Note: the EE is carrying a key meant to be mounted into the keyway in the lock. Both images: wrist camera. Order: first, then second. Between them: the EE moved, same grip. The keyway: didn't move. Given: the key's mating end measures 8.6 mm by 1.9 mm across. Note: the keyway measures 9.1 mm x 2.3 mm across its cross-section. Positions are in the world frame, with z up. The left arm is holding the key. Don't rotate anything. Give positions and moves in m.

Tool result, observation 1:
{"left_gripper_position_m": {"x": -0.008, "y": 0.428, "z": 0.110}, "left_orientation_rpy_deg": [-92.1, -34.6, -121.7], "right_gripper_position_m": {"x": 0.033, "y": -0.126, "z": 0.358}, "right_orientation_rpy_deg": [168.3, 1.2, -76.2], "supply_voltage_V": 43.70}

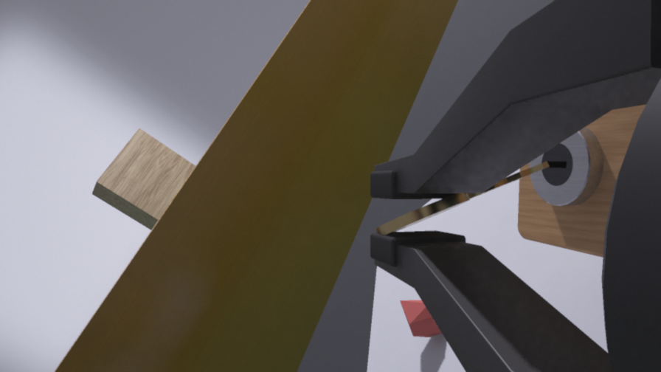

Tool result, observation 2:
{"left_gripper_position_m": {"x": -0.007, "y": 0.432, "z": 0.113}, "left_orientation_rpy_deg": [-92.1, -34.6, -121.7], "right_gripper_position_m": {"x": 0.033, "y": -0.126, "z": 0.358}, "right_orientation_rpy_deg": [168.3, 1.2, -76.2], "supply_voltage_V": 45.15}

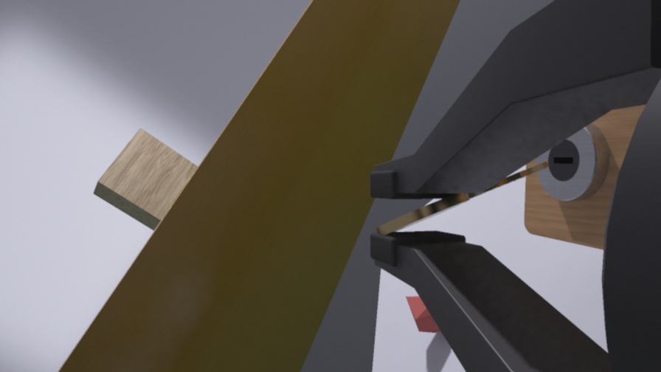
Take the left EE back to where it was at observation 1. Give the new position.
{"x": -0.008, "y": 0.428, "z": 0.110}
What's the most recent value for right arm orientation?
[168.3, 1.2, -76.2]
